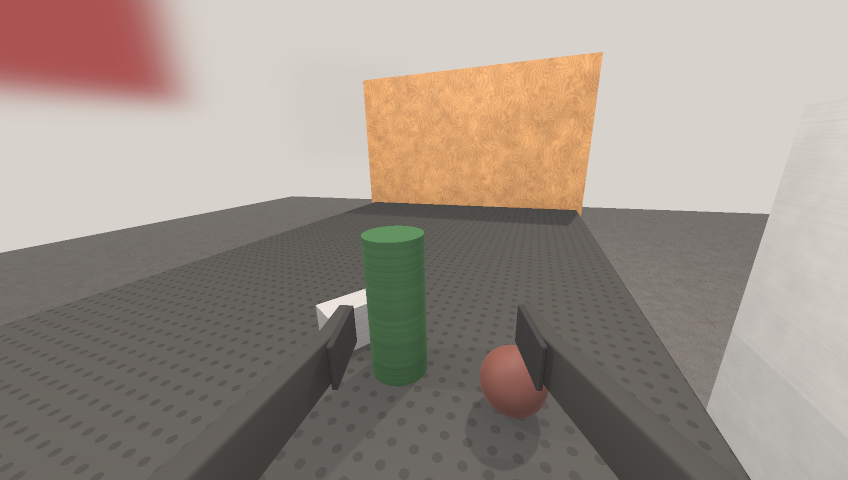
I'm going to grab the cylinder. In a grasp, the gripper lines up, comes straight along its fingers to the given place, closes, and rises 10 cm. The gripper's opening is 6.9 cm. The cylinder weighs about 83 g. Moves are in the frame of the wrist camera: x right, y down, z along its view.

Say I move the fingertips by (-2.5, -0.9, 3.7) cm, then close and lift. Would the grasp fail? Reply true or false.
true

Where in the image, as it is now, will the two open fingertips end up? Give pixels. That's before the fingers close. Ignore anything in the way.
(326, 289) and (450, 288)

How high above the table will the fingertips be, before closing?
6.3 cm
